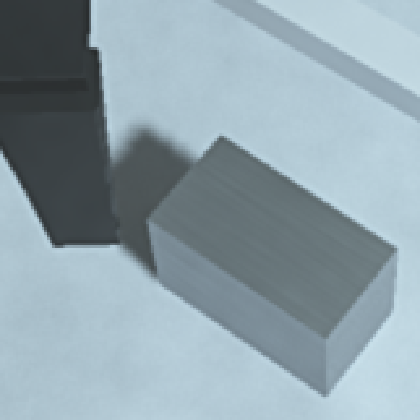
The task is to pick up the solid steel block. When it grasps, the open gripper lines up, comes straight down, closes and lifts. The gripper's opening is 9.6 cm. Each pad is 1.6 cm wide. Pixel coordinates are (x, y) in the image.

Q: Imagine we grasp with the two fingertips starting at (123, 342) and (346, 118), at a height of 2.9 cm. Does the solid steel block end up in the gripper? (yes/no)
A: yes
